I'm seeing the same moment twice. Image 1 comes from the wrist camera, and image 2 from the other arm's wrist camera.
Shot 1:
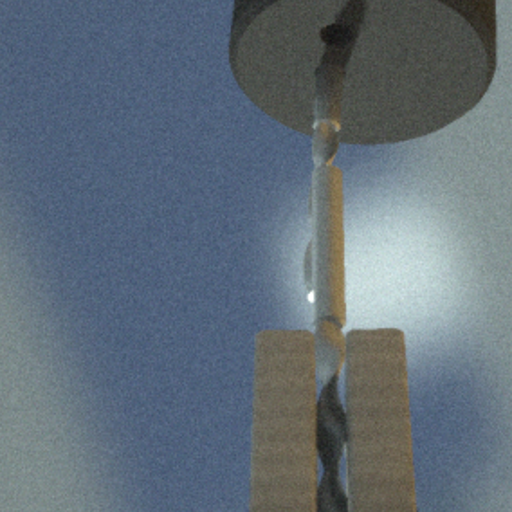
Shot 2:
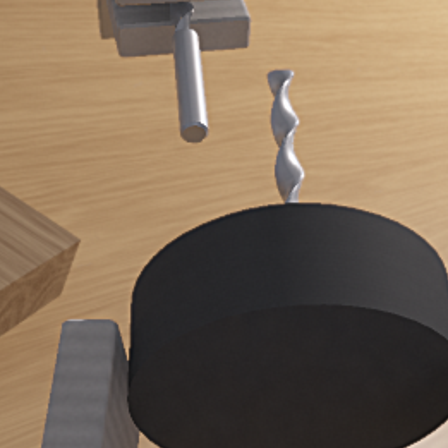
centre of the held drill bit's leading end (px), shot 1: [326, 171]
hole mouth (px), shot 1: [335, 35]
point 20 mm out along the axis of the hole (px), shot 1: [328, 144]
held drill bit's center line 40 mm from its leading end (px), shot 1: [331, 445]
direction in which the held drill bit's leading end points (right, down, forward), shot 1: [-0.02, -0.89, 0.46]
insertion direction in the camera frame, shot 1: [0.05, -0.91, 0.41]
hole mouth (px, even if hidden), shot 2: [228, 281]
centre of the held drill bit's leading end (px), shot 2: [194, 134]
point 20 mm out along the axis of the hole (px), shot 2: [224, 170]
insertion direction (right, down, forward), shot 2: [0.07, 0.82, -0.57]
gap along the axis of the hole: 27.5 mm
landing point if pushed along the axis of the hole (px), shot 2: [196, 282]
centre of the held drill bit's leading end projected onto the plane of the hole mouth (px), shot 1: [337, 16]
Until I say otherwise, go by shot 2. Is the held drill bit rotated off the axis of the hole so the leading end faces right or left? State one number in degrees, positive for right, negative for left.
3
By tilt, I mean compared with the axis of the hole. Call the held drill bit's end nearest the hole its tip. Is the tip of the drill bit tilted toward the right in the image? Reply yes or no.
yes
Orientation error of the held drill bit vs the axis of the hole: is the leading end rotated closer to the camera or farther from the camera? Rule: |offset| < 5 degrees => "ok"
ok
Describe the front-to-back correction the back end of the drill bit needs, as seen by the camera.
Leaning toward the camera
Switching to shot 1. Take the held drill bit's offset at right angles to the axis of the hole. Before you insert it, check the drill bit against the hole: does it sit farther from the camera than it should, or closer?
Closer
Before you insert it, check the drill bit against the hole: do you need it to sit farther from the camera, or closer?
Farther
